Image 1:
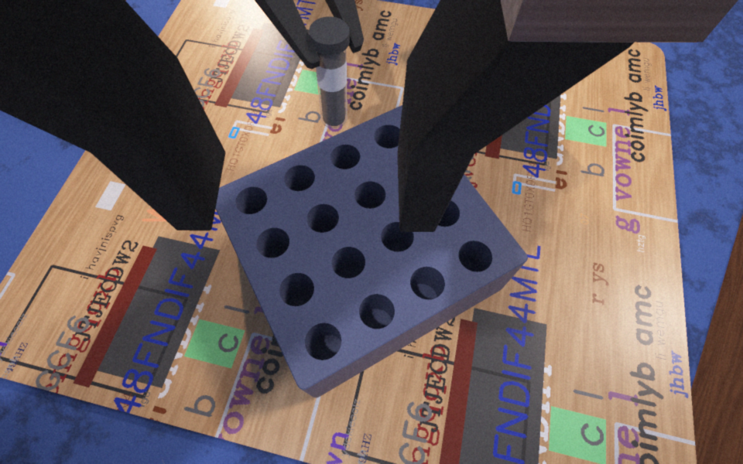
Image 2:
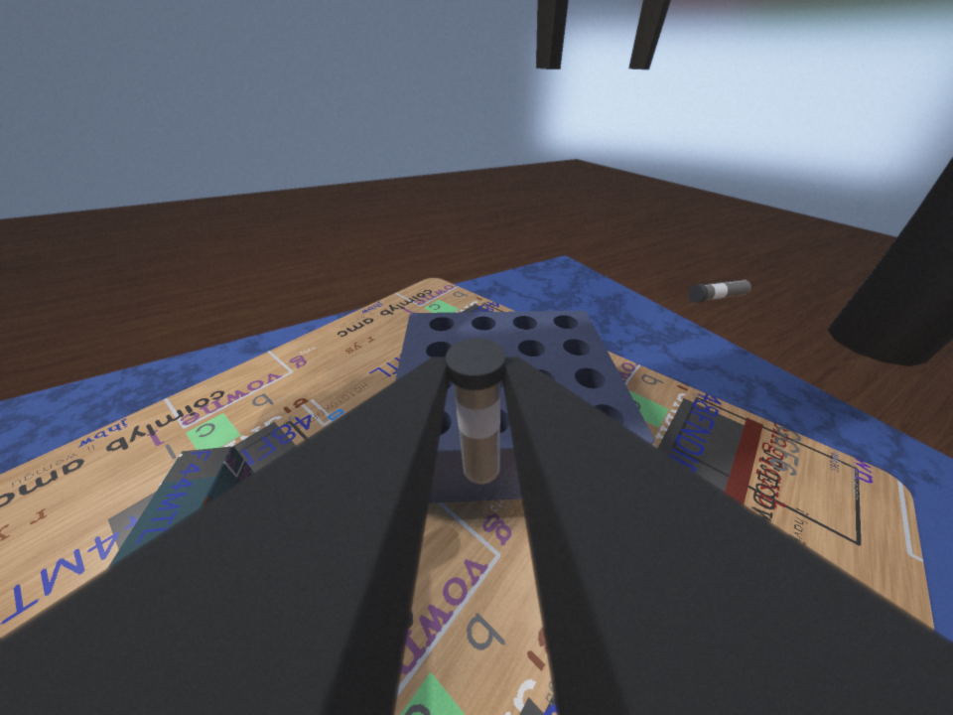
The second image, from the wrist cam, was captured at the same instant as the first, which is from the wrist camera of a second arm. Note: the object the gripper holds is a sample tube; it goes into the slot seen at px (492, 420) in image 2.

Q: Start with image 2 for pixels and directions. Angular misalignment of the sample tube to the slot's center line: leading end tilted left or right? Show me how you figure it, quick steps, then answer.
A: Leading end at (481, 468)
50 mm back along its center line: (477, 388)
If it were straight, that would be at (483, 390)
The difference has a component of 6.0 px left
At about 2.81 px/mm, that's 6.0 / 2.81 = 2.1 mm
Its rear end leans asin(2.1 / 50) = 2° that way, so its leading end points right
Answer: Right
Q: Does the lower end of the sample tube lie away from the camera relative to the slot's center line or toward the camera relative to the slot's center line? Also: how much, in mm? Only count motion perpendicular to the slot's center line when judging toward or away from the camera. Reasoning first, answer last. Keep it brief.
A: Image 2: leading end at (481, 468), slot at (492, 420)
Image 1: leading end at (334, 119), slot at (345, 156)
Let g be the gap along the axis, d the offset away from image 2's camera, and s the offset to the right in image 2
s ≈ -4.5 mm
In image 2 it looks -21.6 mm out along the axis: 0.64 g + 0.77 d + 0.02 s = -21.6
In image 1 it looks 23.6 mm out along the axis: 0.58 g - 0.78 d - 0.25 s = 23.6
Solving: g = 0.6 mm, d = -28.4 mm
Answer: Toward, 28.4 mm
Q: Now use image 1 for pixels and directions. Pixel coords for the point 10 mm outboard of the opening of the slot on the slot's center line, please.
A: (344, 146)
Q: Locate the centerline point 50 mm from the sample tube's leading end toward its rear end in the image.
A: (330, 54)
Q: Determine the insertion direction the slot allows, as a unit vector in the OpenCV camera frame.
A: [0.01, 0.44, 0.90]
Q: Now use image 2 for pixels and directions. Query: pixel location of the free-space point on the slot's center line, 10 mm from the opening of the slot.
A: (493, 407)
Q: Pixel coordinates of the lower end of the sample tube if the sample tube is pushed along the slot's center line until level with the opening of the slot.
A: (481, 469)
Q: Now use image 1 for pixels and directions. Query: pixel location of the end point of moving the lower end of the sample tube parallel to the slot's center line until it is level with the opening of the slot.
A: (334, 119)
